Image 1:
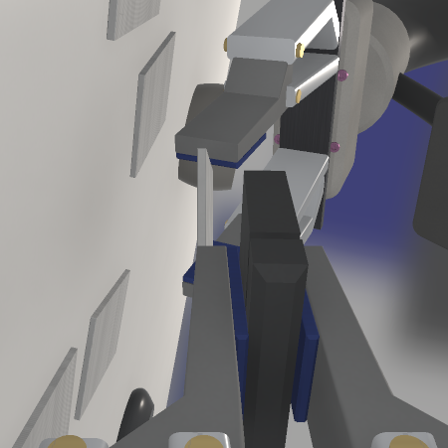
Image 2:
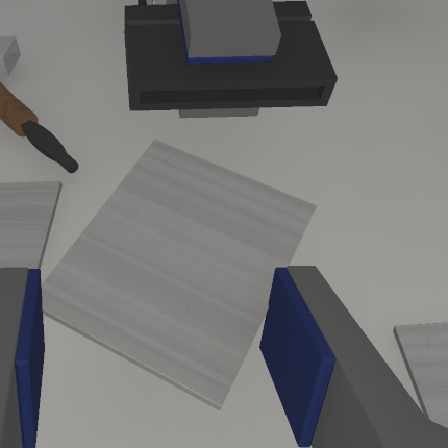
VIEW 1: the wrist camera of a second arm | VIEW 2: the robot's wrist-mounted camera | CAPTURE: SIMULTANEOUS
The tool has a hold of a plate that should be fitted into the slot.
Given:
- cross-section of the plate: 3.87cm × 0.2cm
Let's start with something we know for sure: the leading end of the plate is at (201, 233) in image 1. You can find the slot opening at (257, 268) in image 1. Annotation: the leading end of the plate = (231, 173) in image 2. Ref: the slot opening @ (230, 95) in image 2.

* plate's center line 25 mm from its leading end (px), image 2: (183, 251)
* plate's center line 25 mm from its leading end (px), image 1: (206, 232)
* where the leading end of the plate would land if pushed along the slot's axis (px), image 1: (200, 265)
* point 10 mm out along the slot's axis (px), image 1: (254, 241)
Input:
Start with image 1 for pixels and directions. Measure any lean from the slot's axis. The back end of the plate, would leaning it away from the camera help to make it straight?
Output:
No
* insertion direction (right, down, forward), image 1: [-0.04, 0.49, -0.87]
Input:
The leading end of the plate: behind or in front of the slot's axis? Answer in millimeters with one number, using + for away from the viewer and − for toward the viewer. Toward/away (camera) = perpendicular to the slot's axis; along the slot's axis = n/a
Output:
-0.9
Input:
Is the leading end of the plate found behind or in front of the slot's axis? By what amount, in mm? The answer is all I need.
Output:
in front, 0.9 mm
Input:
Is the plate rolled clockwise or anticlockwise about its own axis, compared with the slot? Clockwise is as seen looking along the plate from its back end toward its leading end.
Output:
clockwise
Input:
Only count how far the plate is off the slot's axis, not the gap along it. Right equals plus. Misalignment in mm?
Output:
-11.7 mm
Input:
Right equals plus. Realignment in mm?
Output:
11.7 mm
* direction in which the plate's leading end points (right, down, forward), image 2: [0.51, -0.68, 0.52]
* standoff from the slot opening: 12.3 mm
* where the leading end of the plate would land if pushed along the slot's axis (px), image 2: (223, 134)
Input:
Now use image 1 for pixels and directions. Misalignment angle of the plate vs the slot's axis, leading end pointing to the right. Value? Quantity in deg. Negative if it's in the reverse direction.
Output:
-0.3
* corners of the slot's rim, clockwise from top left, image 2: (139, 91), (325, 86), (320, 99), (139, 103)
